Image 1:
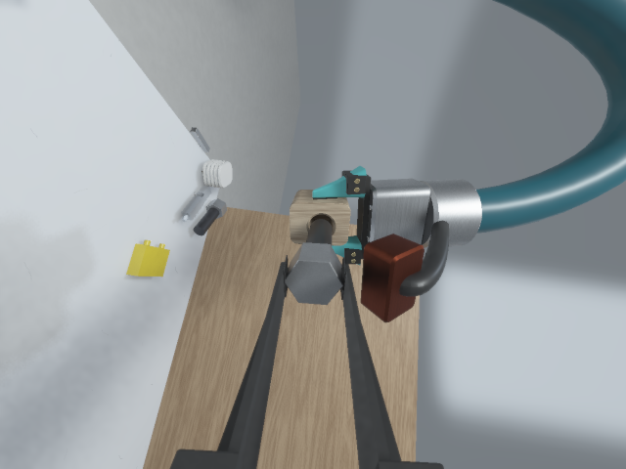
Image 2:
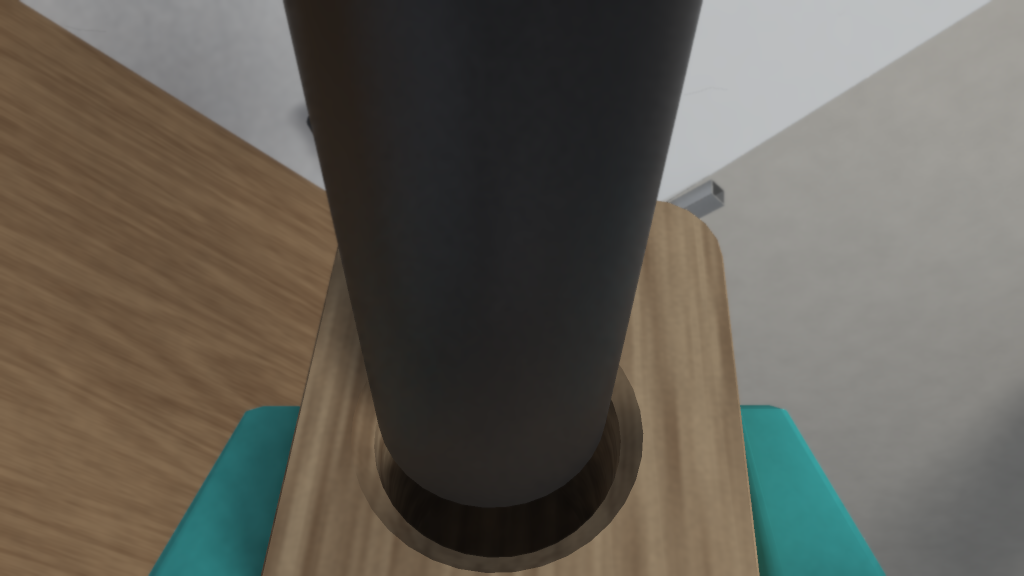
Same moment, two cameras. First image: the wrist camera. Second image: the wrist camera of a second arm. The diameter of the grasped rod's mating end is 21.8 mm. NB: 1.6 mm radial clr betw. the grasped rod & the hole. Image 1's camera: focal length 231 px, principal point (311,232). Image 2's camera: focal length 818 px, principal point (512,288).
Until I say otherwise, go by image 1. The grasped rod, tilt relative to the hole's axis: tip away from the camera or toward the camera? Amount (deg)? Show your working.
If it were straight, the grasped rod would be seen about 24° from end-on
It's seen about 23° from end-on
Its tail end leans 24 - 23 = 1° toward the camera, so its tip points away from the camera
Final answer: 1° away

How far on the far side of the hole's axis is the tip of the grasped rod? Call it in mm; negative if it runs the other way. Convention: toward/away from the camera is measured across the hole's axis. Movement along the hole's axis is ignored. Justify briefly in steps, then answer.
Image 1: tip at (320,229), hole at (321,226)
Image 2: tip at (492,398), hole at (497,425)
Let g be the gap along the axis, d the offset away from image 1's camera, and s the offset to the right in image 1
s ≈ -0.2 mm
In image 1 it looks 2.5 mm out along the axis: 0.39 g + 0.92 d = 2.5
In image 2 it looks -0.4 mm across the axis (right is positive): -1.0 d - 0.09 s = -0.4
Solving: g = 5.4 mm, d = 0.4 mm
Final answer: 0.4

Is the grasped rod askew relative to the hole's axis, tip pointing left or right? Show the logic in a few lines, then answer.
Tip at (320,229)
50 mm back along its center line: (317,254)
If it were straight, that would be at (320,255)
The difference has a component of 2.6 px left
At about 1.29 px/mm, that's 2.6 / 1.29 = 2.0 mm
Its tail end leans asin(2.0 / 50) = 2° that way, so its tip points right
Final answer: right

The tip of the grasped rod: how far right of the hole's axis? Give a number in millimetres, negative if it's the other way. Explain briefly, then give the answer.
Tip at (320,229), hole at (321,226)
Gap along the axis ≈ 5.3 mm
Pushed straight in, it lands at (320,227)
Its miss has a component of 0.2 px left
Scale that way ≈ 1.01 px/mm
Offset = 0.2 / 1.01 = 0.2 mm
Final answer: -0.2
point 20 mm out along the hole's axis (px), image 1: (320,235)
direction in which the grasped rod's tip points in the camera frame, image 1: [0.09, -0.39, 0.92]
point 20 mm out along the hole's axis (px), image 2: (493,315)
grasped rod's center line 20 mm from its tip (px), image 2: (492,264)
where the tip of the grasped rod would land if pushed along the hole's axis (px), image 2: (493,423)

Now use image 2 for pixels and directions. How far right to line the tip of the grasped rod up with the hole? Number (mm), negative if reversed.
0.4

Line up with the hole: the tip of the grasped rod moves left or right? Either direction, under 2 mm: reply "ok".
ok

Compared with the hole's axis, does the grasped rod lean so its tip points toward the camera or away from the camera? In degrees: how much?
2° toward

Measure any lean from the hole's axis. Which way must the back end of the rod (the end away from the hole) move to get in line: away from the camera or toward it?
Toward it
